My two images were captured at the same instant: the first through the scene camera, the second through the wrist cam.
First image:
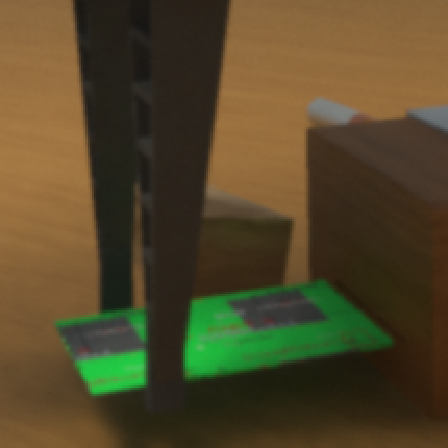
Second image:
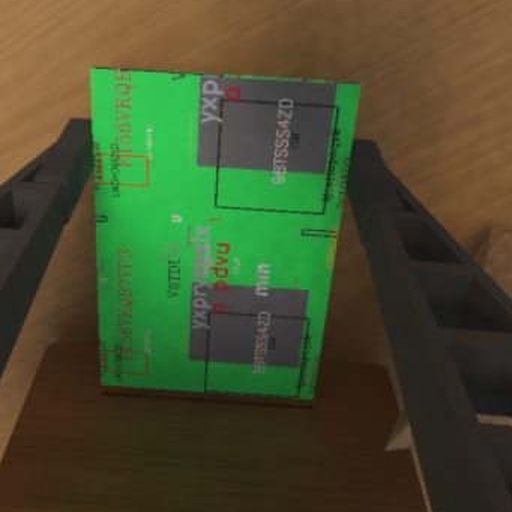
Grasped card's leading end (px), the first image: (357, 310)
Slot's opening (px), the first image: (367, 309)
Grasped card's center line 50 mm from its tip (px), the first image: (196, 336)
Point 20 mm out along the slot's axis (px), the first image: (305, 319)
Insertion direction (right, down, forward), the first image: [0.93, -0.06, 0.36]
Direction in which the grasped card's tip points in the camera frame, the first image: [0.93, -0.06, 0.36]
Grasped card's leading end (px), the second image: (206, 391)
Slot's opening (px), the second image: (206, 400)
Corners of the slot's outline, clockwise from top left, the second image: (105, 391), (307, 405), (307, 409), (104, 395)
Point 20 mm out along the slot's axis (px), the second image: (209, 340)
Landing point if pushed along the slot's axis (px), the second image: (206, 400)
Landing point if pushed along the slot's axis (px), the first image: (367, 308)
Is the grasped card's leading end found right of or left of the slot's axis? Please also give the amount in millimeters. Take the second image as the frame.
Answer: 0 mm
